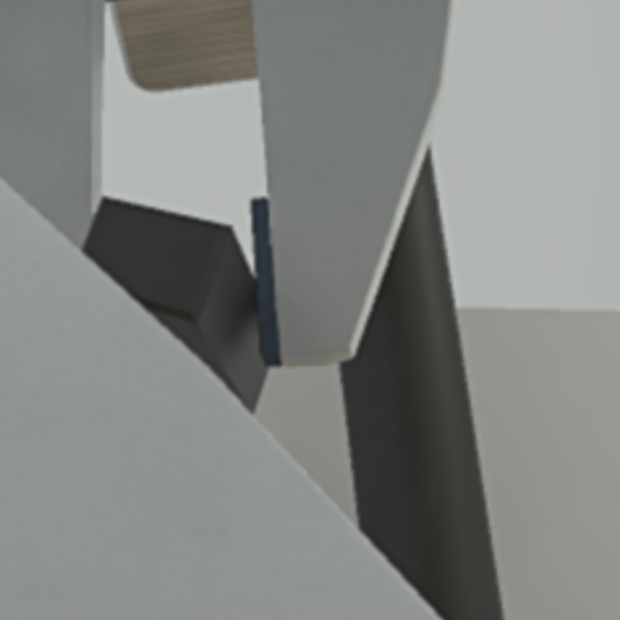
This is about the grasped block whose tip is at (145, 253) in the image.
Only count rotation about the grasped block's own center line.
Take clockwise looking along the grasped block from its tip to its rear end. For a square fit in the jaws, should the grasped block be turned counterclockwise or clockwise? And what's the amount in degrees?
Counterclockwise, 20°
